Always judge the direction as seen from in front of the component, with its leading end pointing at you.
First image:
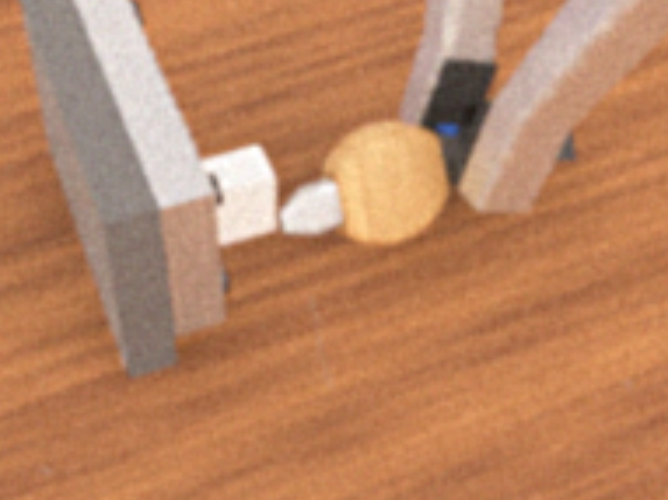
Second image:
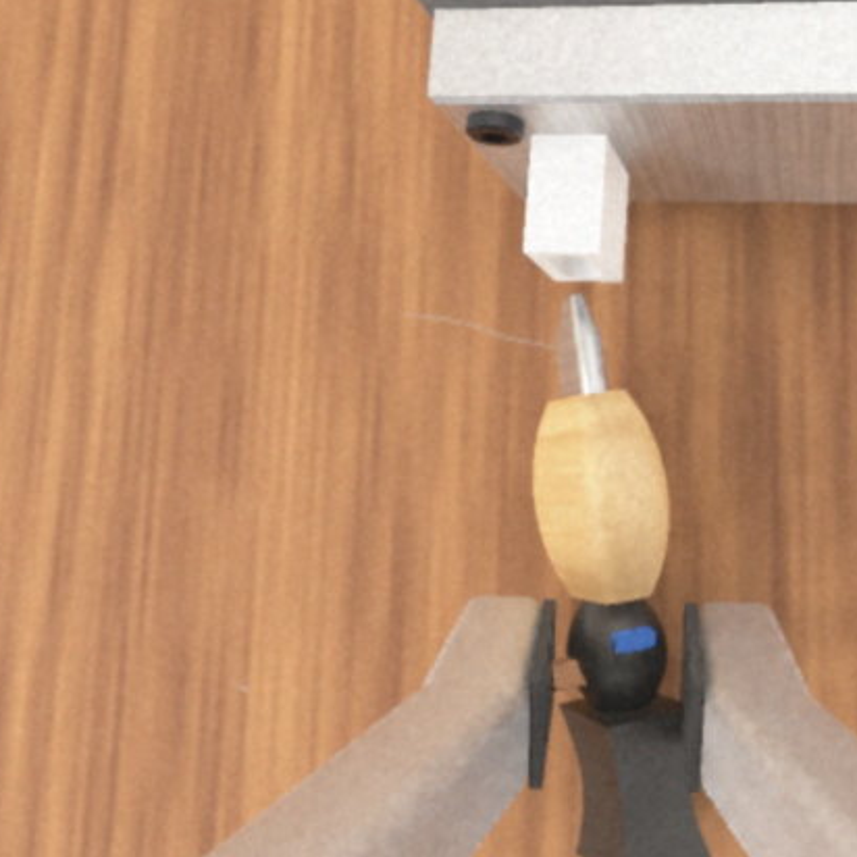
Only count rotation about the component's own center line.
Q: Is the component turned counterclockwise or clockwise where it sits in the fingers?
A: counterclockwise
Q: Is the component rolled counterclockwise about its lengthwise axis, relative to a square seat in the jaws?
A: yes
